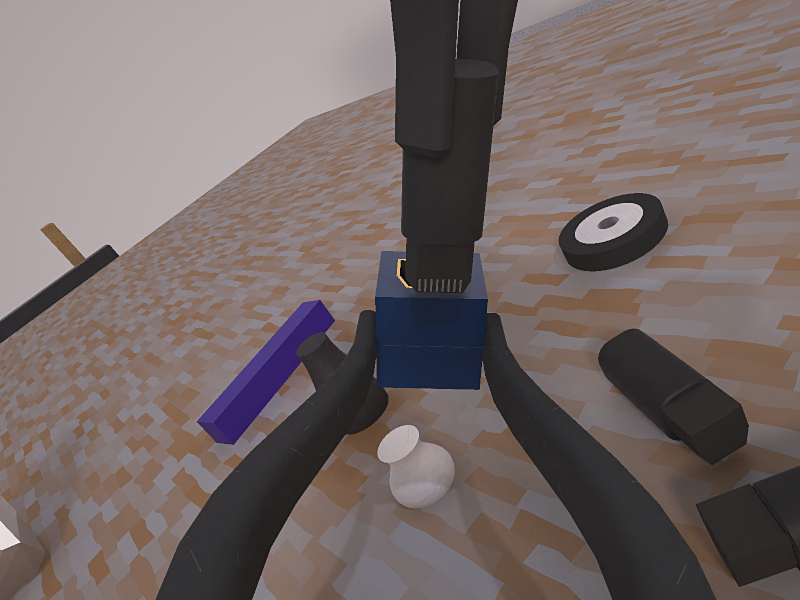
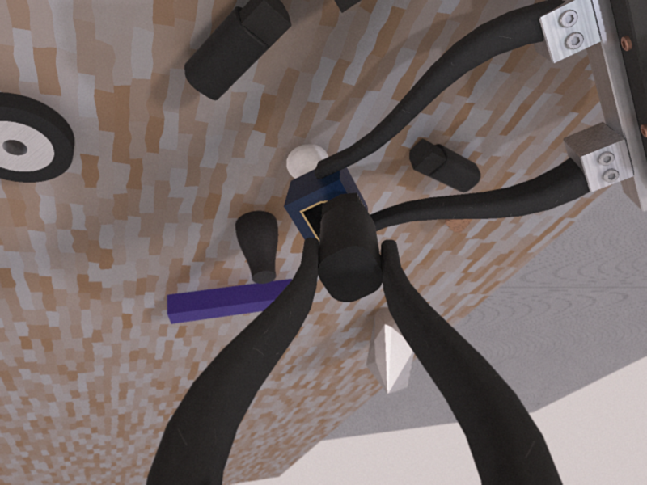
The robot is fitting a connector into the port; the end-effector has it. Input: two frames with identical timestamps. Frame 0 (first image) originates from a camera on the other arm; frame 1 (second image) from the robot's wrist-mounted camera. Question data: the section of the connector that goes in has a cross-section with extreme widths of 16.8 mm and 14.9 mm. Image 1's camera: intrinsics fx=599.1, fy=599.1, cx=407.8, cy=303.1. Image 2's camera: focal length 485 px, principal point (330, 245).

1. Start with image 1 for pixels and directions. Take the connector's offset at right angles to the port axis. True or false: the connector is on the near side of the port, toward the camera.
True
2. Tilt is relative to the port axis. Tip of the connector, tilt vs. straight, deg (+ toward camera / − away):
-2°
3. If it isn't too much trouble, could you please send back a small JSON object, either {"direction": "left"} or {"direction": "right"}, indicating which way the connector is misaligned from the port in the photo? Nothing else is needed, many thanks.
{"direction": "right"}
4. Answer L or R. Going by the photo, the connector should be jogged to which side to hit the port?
L
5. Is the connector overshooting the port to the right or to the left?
right
